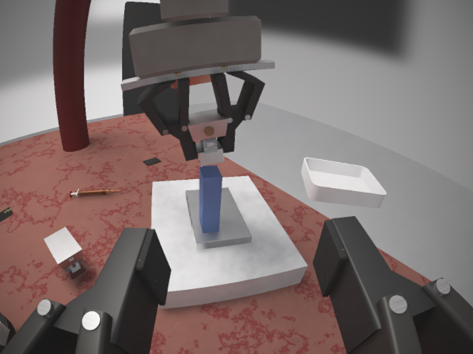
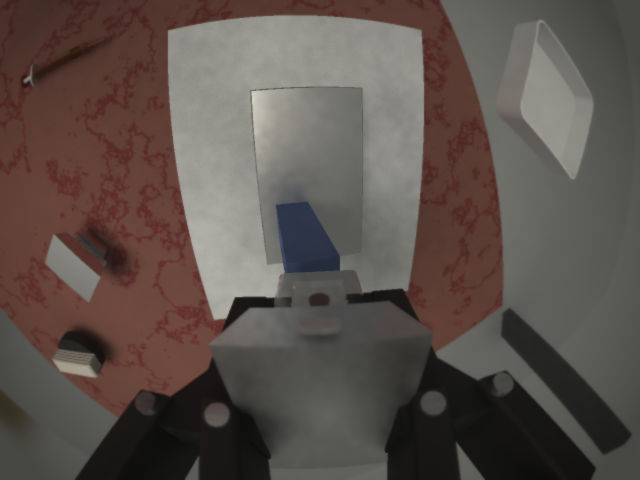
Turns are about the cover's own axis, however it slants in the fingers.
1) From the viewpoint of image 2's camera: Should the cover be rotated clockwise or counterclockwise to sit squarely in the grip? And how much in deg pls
0°
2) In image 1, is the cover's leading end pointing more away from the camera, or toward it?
away
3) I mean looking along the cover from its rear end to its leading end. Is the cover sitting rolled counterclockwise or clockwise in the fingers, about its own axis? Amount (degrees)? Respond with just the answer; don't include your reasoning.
0°
